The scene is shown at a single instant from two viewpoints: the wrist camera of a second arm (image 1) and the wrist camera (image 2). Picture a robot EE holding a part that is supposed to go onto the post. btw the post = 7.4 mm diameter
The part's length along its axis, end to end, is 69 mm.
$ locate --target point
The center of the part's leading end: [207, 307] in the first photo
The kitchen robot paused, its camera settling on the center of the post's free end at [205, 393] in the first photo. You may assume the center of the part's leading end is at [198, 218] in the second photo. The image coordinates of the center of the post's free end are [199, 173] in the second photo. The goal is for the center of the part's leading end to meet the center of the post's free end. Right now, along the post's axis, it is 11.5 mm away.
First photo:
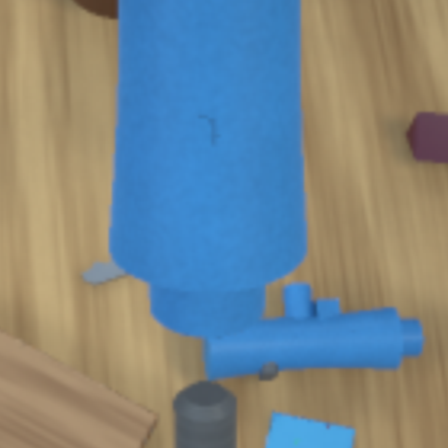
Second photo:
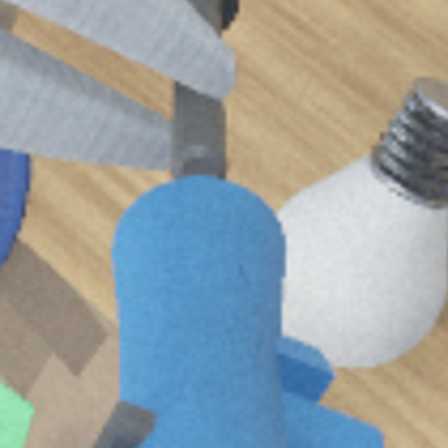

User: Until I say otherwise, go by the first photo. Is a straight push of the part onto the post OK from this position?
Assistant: Yes. It's lined up and straight, so push it straight on.
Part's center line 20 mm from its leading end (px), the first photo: [208, 137]
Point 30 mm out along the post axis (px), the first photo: [207, 151]
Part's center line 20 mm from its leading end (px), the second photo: [199, 308]
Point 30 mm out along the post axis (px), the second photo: [200, 300]
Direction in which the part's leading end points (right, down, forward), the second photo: [-0.01, -0.70, 0.72]
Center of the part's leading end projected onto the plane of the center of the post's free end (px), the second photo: [198, 174]
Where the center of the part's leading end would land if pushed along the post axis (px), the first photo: [206, 393]
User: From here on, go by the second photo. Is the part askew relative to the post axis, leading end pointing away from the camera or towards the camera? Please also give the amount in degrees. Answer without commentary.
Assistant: 0 degrees
